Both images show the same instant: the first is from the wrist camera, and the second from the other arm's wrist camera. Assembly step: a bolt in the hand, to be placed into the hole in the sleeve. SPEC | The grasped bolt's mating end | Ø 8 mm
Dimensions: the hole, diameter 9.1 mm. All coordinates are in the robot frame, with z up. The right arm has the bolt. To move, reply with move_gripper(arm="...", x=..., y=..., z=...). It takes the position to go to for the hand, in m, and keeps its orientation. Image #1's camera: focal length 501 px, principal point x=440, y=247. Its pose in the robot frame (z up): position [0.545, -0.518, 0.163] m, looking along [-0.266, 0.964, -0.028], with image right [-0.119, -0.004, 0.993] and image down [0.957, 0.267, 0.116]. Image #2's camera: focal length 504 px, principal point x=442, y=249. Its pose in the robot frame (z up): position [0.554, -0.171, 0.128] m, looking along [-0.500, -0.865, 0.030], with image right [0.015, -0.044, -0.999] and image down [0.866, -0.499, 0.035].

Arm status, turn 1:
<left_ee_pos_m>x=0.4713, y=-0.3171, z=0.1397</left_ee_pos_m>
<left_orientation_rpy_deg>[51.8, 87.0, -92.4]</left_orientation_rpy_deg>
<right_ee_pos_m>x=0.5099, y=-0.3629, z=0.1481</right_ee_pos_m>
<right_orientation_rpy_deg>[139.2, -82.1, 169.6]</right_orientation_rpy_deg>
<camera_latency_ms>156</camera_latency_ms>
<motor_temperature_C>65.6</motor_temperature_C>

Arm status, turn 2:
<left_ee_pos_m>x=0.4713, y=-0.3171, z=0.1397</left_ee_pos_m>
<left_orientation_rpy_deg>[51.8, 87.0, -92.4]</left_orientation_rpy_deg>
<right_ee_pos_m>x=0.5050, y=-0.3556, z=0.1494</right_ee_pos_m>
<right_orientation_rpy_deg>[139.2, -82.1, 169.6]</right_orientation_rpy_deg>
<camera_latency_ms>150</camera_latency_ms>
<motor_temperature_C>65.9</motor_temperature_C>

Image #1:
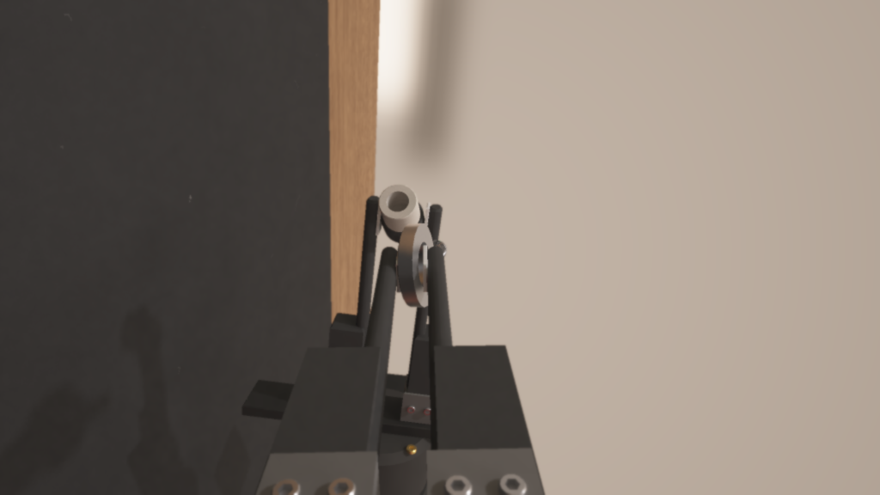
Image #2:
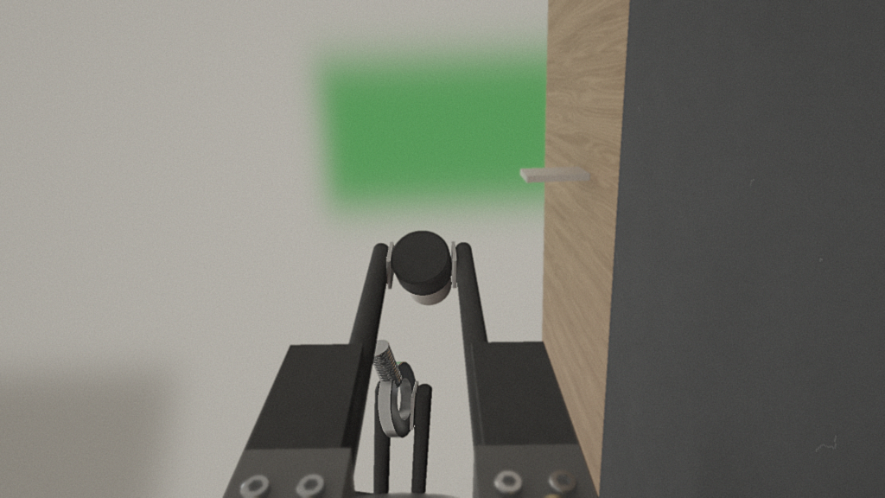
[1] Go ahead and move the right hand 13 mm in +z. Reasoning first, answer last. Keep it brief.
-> Now at x=0.5050, y=-0.3556, z=0.1494
Move by x=0.0000, y=0.0000, z=0.0130
x: 0.5050 + 0.0000 = 0.5050
y: -0.3556 + 0.0000 = -0.3556
z: 0.1494 + 0.0130 = 0.1624
So: move_gripper(arm="right", x=0.5050, y=-0.3556, z=0.1624)
